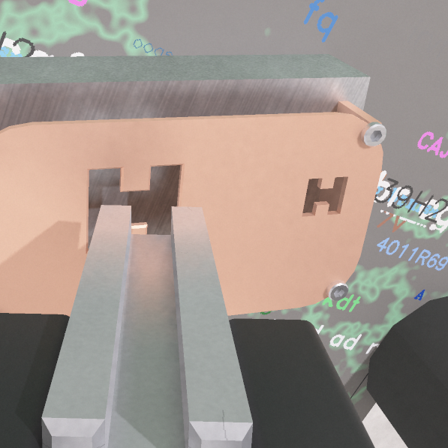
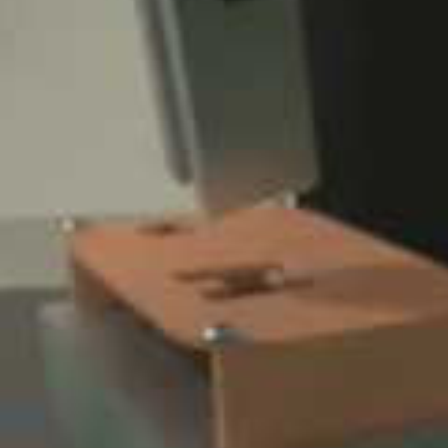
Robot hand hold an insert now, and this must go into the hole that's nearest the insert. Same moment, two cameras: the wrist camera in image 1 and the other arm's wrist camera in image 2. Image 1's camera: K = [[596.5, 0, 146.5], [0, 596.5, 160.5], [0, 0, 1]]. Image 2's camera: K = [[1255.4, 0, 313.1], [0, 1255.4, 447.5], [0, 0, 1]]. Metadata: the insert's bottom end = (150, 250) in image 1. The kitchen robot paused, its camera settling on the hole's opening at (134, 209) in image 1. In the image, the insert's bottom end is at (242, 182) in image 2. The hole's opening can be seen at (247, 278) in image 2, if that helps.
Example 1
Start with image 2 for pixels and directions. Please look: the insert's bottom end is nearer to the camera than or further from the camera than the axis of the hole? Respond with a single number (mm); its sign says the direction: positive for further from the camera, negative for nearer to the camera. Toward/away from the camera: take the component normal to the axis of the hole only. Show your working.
Image 2: tip at (242, 182), hole at (247, 278)
Image 1: tip at (150, 250), hole at (134, 209)
Let g be the gap along the axis, d the offset away from image 2's camera, and s the offset to the right in image 2
s ≈ -0.1 mm
In image 2 it looks 17.8 mm out along the axis: 0.97 g + 0.24 d = 17.8
In image 1 it looks -0.2 mm across the axis (right is positive): 0.74 d - 0.67 s = -0.2
Solving: g = 18.4 mm, d = -0.4 mm
So: -0.4
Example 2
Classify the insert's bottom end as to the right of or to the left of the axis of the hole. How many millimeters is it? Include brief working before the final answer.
Tip at (242, 182), hole at (247, 278)
Gap along the axis ≈ 18.4 mm
Pushed straight in, it lands at (247, 279)
Its miss has a component of 0.5 px to the left
Scale that way ≈ 5.23 px/mm
Offset = 0.5 / 5.23 = 0.1 mm
So: Left, 0.1 mm
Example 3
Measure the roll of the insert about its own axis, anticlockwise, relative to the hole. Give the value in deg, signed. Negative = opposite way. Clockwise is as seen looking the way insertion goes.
1
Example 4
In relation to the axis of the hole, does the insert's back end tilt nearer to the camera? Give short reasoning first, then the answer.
If it were straight, the insert would be seen about 80° from end-on
It's seen about 63° from end-on
Its back end leans 80 - 63 = 17° nearer to the camera, so its tip points further from the camera
So: Yes
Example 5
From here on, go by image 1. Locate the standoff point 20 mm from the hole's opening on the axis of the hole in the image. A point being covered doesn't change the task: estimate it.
(153, 255)
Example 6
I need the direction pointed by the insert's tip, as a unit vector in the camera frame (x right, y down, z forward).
[0.01, -0.24, 0.97]
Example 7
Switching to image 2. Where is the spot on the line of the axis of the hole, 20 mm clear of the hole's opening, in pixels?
(242, 173)
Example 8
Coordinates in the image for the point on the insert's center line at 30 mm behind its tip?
(218, 23)
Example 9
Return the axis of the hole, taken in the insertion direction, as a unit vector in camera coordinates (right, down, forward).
[0.03, 0.93, 0.37]
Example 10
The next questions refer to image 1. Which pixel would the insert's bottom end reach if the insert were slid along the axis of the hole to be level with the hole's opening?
(133, 209)
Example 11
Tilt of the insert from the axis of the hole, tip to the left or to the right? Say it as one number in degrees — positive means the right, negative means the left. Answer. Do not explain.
9
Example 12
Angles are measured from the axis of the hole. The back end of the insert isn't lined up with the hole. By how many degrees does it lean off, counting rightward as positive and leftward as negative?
-9°
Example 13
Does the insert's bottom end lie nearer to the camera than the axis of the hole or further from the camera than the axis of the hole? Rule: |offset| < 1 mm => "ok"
ok
